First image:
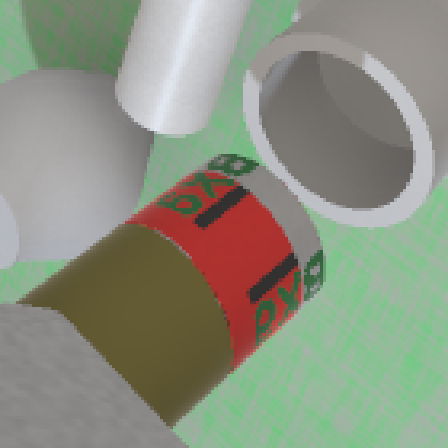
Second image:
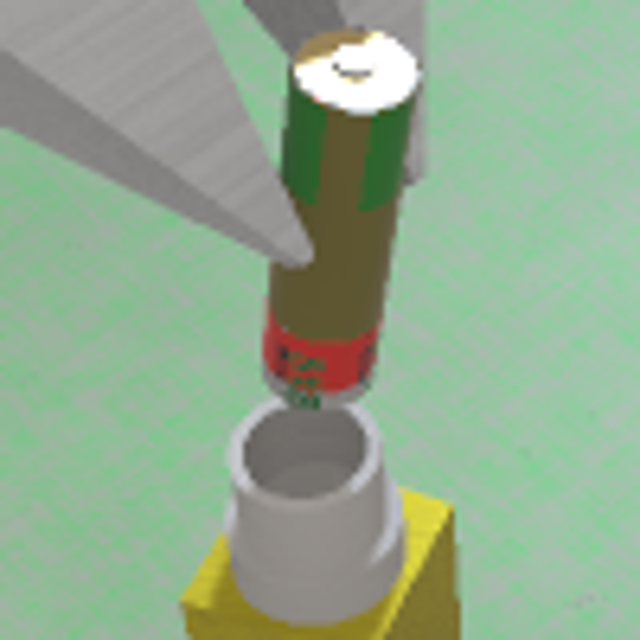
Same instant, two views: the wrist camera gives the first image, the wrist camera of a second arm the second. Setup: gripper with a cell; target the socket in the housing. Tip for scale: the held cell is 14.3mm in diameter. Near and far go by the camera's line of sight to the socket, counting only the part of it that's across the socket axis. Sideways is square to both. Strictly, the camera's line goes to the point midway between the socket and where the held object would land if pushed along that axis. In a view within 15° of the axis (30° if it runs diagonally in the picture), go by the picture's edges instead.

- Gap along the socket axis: 12 mm
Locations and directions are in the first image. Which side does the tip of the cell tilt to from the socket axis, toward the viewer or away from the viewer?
Toward
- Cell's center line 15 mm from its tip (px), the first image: [148, 318]
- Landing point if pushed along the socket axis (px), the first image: [324, 161]
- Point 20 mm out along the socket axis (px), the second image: [290, 345]
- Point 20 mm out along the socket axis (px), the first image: [223, 237]
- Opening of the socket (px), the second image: [305, 449]
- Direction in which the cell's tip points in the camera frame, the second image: [-0.17, 0.72, 0.67]
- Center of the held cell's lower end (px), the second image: [317, 369]
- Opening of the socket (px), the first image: [332, 130]
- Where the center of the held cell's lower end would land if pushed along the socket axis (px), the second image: [325, 431]
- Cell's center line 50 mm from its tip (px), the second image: [355, 67]
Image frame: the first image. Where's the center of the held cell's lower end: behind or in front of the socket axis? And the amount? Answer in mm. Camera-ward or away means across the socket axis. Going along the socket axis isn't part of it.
Behind, 4 mm
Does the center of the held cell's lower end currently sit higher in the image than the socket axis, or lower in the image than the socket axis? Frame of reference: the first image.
Lower
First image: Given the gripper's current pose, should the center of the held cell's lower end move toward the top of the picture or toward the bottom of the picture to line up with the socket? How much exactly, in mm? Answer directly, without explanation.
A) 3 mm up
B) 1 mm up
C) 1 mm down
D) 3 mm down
B
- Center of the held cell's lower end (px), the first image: [261, 225]
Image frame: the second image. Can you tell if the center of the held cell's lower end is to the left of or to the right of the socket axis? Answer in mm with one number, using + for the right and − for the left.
3
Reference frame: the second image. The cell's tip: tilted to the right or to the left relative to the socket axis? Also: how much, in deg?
Left, 9°
